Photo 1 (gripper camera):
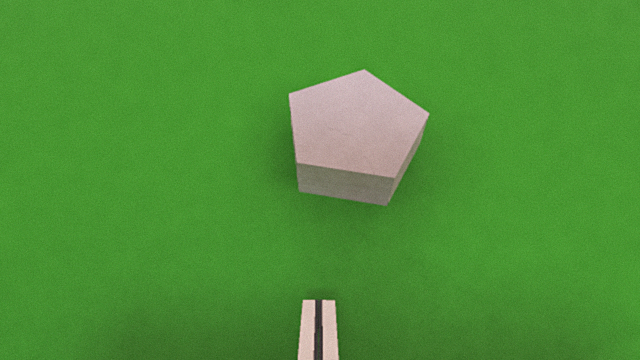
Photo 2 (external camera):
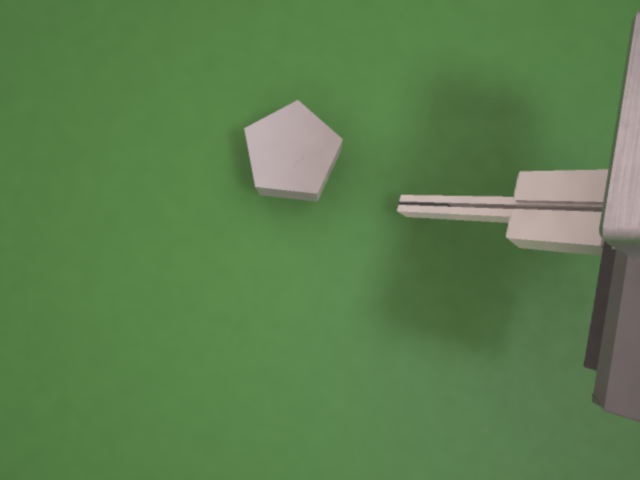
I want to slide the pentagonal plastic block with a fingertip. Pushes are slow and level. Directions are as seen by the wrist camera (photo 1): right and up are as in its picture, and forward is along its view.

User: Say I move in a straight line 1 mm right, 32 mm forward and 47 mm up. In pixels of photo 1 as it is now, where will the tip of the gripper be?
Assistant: [321, 163]

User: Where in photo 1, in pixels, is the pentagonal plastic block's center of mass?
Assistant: [352, 136]

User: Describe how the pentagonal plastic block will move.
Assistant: It slides, and turns clockwise by about 10° (seen from above).
